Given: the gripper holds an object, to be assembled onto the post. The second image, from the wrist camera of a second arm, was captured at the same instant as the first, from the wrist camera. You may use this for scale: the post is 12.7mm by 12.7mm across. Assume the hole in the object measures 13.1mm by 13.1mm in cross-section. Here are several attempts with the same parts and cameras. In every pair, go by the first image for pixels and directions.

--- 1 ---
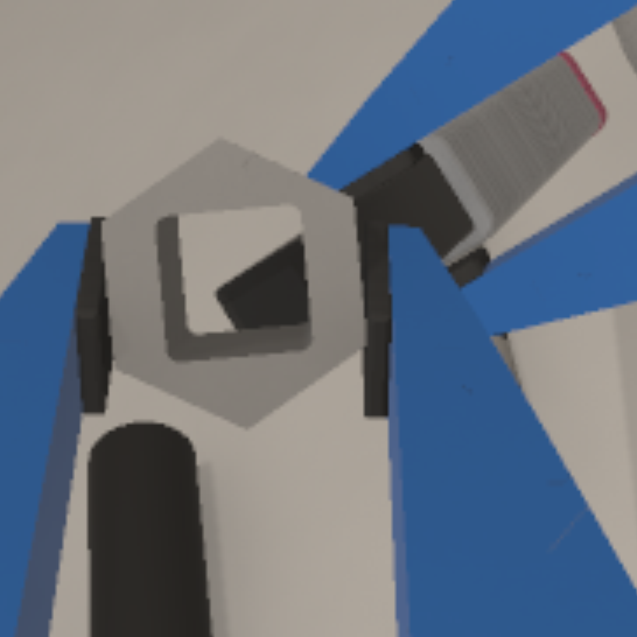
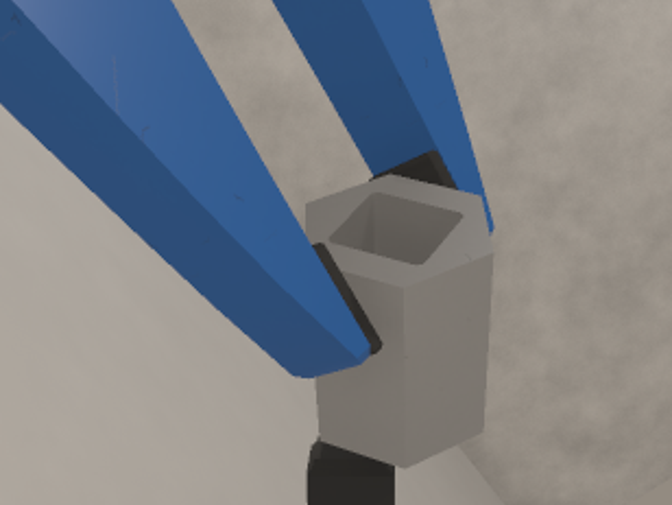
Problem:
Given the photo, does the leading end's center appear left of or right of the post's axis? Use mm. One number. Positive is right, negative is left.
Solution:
-1.7
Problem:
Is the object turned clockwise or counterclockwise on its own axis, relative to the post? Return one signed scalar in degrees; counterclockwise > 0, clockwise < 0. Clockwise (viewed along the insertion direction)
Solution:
-27
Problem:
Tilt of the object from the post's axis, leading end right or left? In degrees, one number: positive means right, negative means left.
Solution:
-17
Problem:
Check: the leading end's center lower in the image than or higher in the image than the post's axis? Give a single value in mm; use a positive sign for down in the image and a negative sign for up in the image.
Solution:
-7.2
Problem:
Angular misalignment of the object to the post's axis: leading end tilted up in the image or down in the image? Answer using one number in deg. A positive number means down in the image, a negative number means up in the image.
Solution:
11

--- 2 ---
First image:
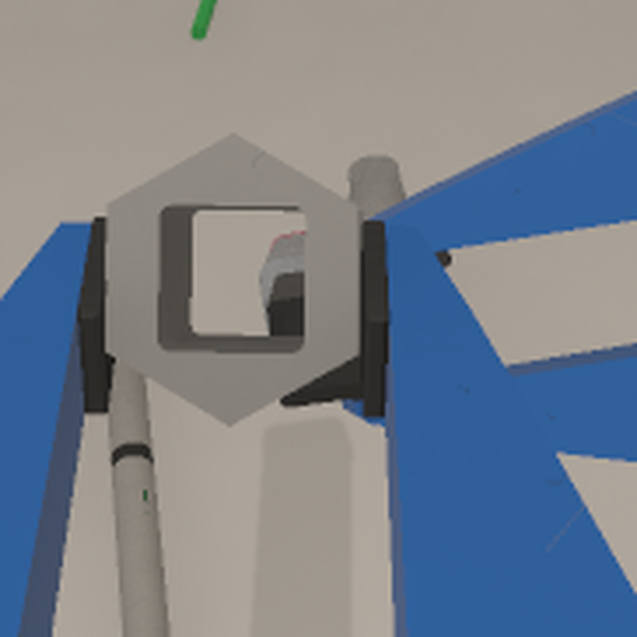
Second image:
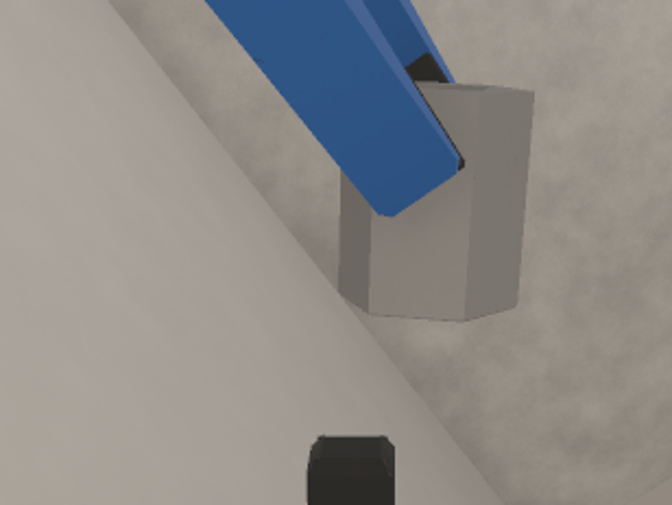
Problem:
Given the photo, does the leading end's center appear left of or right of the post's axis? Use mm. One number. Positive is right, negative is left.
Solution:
-7.9
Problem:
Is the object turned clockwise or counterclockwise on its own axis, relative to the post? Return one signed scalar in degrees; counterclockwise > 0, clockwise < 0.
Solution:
-9
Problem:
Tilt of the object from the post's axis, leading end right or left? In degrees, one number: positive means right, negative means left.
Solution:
2
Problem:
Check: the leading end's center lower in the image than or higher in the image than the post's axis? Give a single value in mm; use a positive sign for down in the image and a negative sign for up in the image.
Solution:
-10.0
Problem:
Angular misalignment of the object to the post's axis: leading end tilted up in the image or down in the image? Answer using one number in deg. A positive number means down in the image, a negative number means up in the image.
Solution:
2

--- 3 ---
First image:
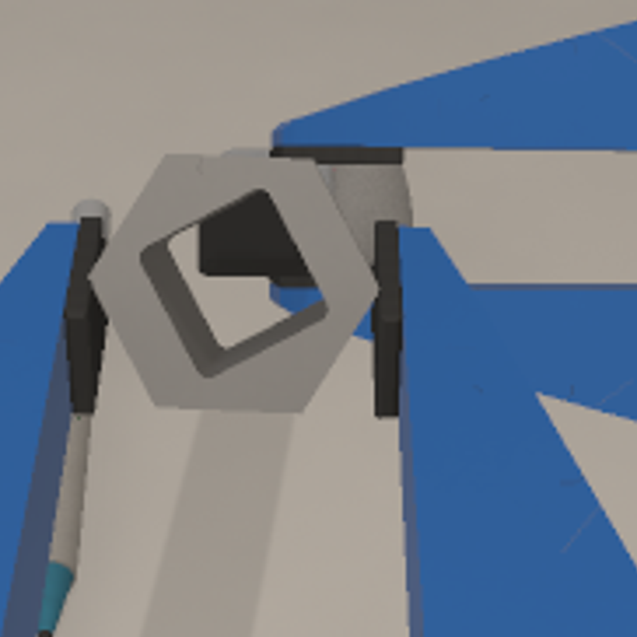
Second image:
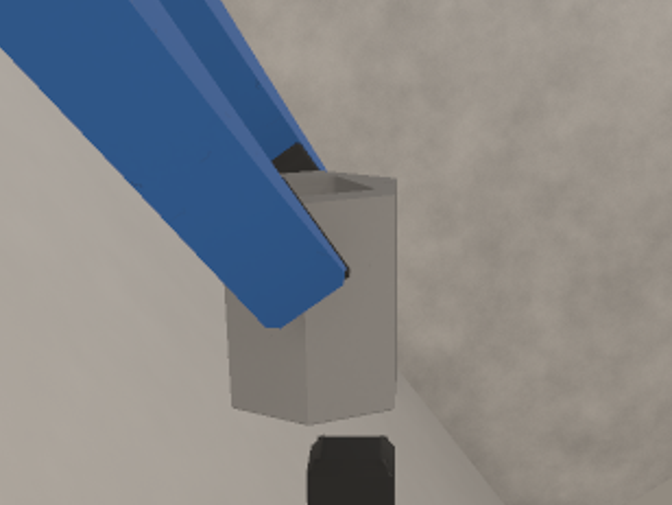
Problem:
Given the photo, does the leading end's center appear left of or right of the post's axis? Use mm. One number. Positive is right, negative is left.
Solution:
-0.3
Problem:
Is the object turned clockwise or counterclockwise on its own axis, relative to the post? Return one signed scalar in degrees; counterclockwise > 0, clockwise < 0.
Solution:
28
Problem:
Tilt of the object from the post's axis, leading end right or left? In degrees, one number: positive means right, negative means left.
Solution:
0
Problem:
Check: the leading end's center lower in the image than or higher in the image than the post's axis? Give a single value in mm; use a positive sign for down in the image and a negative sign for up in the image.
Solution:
4.8
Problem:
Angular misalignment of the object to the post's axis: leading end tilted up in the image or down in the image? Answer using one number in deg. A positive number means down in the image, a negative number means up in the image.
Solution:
0

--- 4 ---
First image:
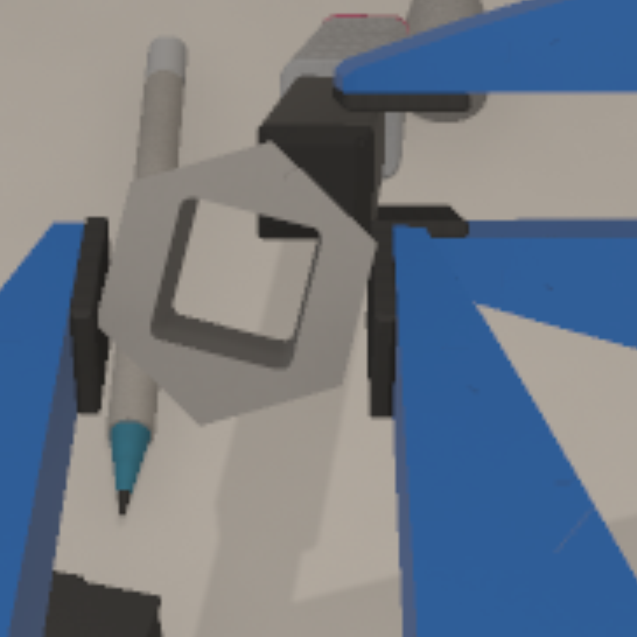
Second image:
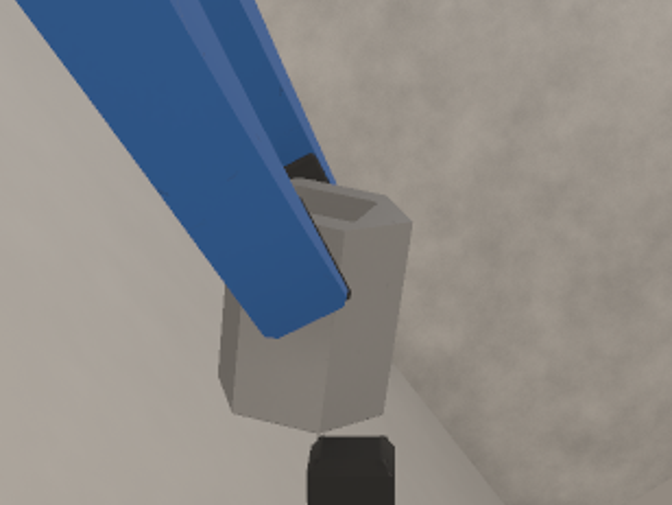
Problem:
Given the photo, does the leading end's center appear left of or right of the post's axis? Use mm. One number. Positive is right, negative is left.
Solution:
-6.8
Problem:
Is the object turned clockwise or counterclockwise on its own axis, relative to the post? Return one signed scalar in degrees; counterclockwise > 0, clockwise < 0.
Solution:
-13
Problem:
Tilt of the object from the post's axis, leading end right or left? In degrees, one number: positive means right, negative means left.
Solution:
-4
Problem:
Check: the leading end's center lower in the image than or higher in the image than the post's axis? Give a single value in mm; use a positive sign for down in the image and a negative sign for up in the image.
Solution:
7.9
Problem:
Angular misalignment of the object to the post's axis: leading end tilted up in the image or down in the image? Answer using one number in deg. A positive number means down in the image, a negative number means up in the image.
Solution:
8

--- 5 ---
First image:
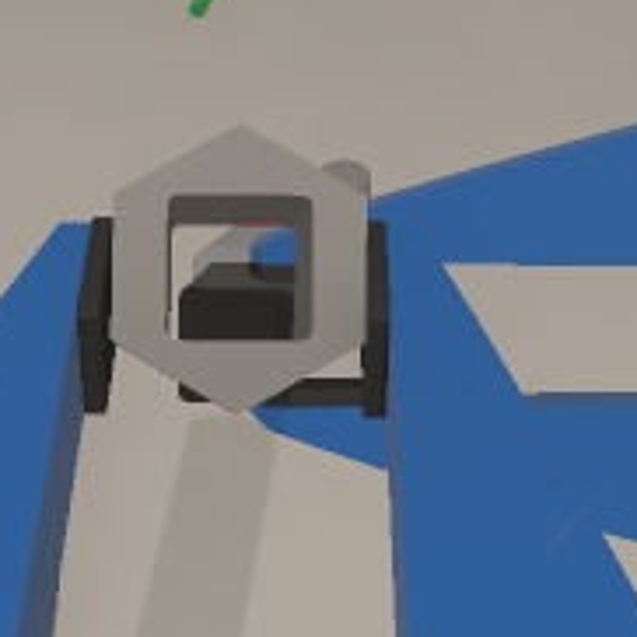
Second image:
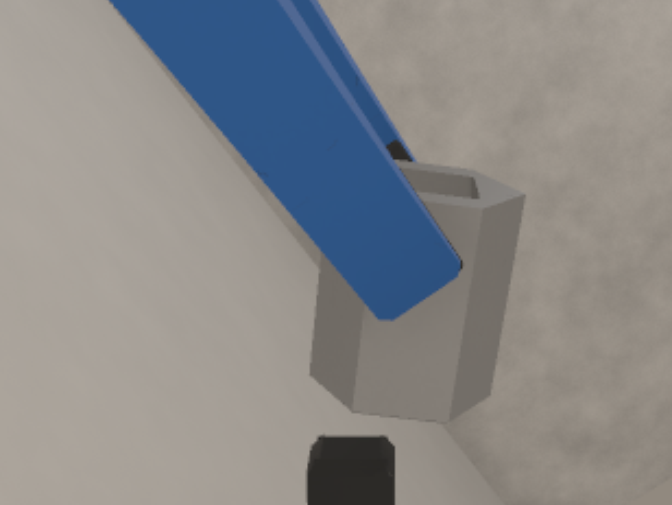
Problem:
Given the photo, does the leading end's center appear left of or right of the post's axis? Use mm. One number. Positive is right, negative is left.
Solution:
0.2
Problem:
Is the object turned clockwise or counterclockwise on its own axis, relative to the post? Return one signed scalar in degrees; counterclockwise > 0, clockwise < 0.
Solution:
0
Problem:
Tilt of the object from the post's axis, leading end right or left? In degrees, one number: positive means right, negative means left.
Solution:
-3
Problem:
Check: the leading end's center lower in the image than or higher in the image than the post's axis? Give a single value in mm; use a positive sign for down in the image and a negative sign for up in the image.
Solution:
-7.1
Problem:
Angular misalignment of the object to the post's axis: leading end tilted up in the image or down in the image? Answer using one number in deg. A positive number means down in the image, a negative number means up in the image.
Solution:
7
